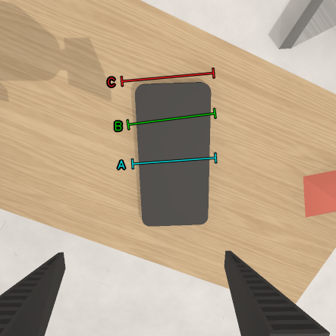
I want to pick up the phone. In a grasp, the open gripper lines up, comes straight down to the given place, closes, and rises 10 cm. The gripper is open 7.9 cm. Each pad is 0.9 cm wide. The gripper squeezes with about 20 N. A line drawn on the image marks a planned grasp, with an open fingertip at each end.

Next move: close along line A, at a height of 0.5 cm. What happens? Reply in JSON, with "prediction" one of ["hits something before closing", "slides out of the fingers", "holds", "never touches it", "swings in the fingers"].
{"prediction": "holds"}
